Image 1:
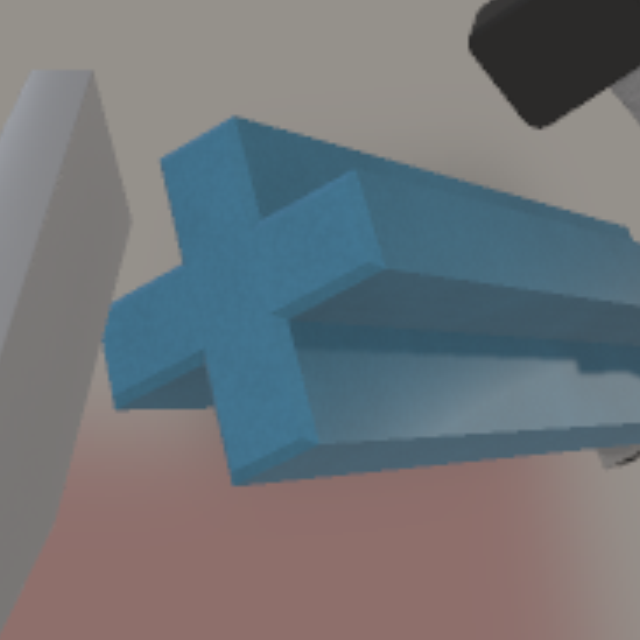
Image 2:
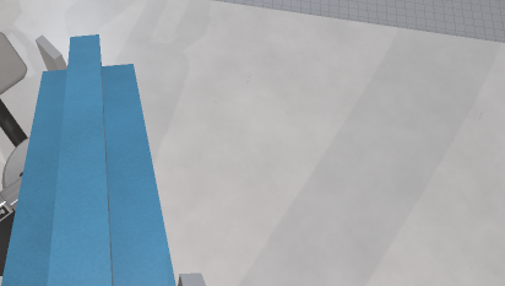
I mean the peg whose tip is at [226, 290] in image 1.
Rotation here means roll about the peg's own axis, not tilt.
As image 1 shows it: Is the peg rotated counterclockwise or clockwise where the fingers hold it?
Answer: Clockwise
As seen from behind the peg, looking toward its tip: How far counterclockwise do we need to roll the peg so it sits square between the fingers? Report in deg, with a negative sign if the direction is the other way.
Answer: -5
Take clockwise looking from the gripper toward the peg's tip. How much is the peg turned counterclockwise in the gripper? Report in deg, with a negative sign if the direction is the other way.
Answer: 5
